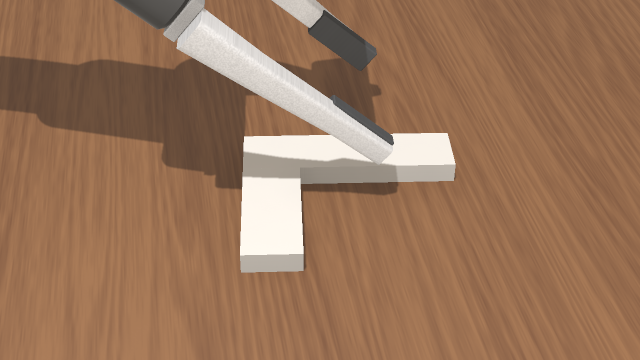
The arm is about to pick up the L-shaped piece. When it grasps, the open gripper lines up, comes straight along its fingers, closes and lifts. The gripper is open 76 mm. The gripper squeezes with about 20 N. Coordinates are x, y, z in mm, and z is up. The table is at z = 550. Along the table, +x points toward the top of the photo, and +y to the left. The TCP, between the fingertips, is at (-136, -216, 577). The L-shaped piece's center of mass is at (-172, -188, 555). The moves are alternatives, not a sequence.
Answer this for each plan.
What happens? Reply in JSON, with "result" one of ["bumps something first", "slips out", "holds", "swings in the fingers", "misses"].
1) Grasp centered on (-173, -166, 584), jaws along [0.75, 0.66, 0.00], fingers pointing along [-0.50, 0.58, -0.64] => {"result": "misses"}
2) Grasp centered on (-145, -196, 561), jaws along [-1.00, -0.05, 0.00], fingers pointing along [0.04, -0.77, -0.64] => {"result": "holds"}
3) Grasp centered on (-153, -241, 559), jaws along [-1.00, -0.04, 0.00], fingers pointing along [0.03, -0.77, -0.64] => {"result": "holds"}
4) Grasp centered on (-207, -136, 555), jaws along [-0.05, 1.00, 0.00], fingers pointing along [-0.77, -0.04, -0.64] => {"result": "bumps something first"}
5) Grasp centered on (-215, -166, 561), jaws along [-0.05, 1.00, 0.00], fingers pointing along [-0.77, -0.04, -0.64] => {"result": "holds"}
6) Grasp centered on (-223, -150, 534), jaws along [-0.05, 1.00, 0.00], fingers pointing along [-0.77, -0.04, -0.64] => {"result": "bumps something first"}
